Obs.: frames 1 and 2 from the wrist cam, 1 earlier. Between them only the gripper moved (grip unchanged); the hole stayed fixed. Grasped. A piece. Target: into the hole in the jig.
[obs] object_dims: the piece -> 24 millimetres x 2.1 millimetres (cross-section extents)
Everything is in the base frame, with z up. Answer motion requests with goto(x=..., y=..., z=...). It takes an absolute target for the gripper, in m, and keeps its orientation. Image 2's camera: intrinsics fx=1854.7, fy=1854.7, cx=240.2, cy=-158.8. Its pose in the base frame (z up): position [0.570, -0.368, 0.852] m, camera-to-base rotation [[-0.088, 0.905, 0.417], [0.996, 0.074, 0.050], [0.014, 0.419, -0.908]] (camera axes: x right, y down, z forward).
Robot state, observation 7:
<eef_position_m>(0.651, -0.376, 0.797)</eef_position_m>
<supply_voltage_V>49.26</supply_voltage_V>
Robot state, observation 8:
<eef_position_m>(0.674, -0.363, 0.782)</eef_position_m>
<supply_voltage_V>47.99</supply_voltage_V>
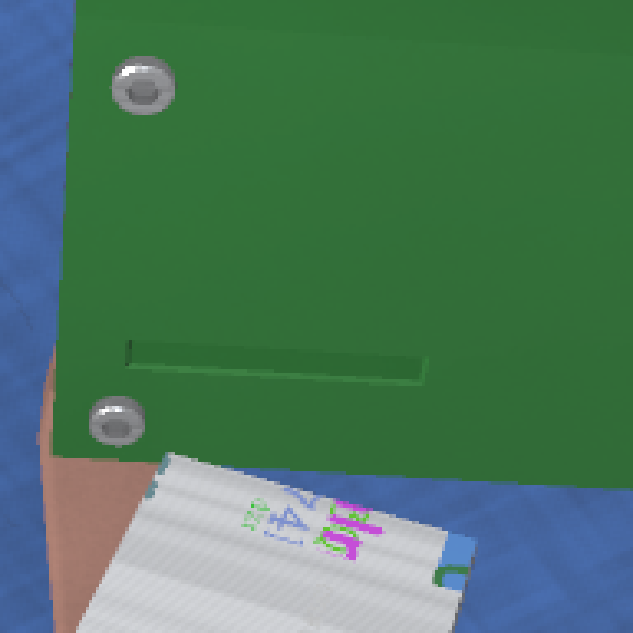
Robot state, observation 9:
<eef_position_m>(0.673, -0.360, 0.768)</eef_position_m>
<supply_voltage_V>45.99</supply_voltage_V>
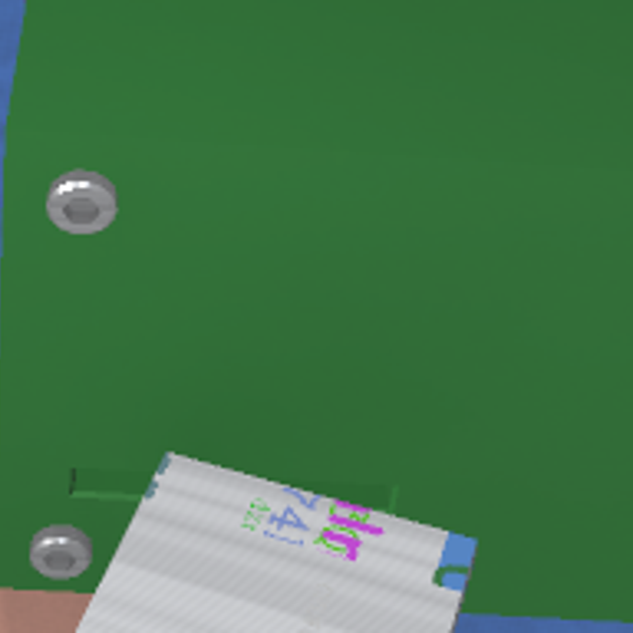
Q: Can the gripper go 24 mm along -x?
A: goto(x=0.649, y=-0.360, z=0.768)
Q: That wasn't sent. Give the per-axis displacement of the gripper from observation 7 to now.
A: (0.022, 0.016, -0.029)
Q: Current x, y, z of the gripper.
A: (0.673, -0.360, 0.768)
